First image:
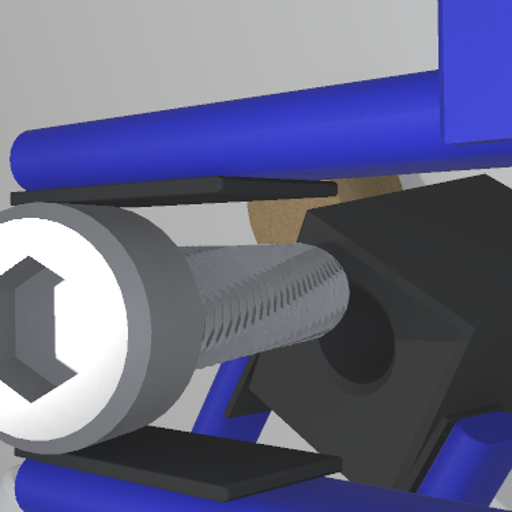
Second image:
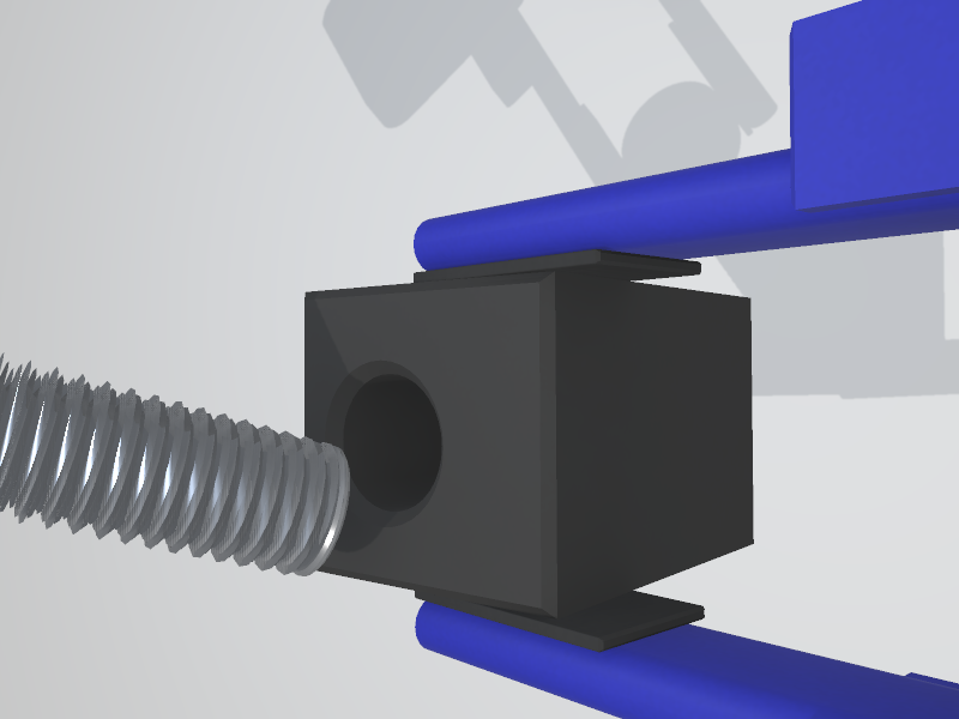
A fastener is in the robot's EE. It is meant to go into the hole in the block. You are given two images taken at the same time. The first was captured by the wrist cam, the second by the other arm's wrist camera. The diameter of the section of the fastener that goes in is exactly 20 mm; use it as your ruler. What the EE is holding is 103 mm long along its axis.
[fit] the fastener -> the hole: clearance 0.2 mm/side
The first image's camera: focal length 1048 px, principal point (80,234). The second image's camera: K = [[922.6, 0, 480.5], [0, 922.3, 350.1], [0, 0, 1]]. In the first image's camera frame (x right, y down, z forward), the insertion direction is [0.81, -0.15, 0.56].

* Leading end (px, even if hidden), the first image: (304,291)
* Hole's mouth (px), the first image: (347,337)
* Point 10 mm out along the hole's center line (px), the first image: (313,347)
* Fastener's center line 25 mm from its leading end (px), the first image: (260,297)
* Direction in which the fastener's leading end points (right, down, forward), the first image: [0.51, 0.00, 0.86]
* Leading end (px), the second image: (321,510)
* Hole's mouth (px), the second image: (380,443)
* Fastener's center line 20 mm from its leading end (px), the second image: (187,479)
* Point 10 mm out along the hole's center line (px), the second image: (329,448)
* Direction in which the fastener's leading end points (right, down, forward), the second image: [0.83, 0.30, 0.48]
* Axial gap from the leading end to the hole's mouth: 6 mm
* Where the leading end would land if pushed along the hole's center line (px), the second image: (350,505)
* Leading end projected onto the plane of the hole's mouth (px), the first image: (323,286)
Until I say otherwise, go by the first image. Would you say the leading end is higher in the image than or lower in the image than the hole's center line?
Higher
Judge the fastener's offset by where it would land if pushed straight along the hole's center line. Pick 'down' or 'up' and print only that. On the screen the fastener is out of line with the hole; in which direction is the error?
up
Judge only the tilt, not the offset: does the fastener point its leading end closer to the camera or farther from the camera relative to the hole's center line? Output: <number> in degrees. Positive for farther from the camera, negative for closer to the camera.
27
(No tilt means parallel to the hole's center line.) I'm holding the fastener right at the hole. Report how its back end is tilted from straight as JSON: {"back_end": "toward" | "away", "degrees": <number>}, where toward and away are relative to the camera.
{"back_end": "toward", "degrees": 27}
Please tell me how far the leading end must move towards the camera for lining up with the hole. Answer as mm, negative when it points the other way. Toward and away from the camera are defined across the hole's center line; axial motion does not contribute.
2
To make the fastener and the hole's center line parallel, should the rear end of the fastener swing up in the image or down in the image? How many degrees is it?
1 deg down
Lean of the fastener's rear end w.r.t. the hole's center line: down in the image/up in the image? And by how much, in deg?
1 deg up
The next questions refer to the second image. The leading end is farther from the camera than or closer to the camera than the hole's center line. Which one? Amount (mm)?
8 mm farther
